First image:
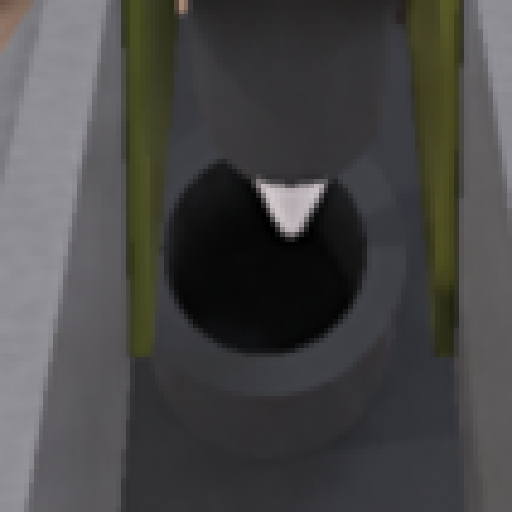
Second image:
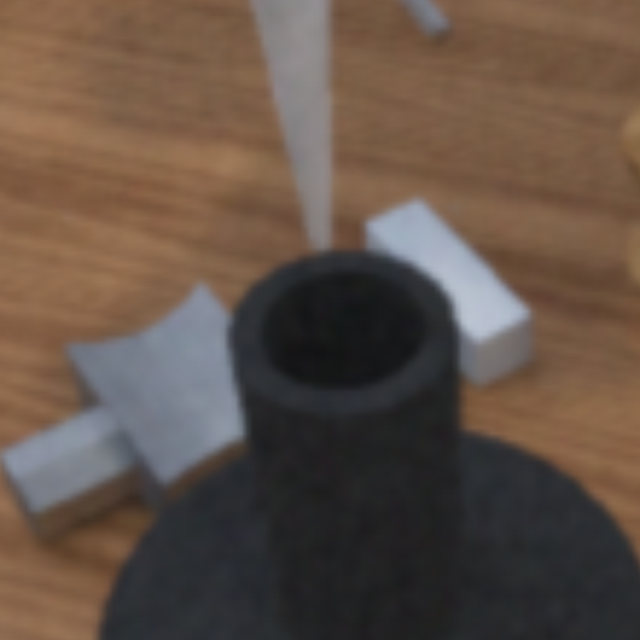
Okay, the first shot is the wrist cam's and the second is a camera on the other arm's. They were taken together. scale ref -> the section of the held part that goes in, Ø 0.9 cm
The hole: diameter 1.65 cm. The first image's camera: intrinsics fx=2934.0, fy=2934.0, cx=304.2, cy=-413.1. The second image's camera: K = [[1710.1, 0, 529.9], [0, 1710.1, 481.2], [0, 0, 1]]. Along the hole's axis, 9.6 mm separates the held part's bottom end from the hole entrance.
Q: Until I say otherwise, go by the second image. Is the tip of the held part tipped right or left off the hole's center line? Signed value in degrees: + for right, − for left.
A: 0

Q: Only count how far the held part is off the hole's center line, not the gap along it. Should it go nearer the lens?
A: Yes

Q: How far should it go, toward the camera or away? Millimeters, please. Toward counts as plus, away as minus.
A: +1.9 mm
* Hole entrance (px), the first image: (265, 251)
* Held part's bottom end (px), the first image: (291, 221)
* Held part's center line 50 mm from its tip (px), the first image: (291, 71)
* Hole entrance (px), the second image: (343, 328)
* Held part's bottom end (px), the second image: (321, 244)
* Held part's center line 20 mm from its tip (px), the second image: (299, 70)
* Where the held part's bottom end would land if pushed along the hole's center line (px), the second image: (330, 316)
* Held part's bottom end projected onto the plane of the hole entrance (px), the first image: (291, 244)
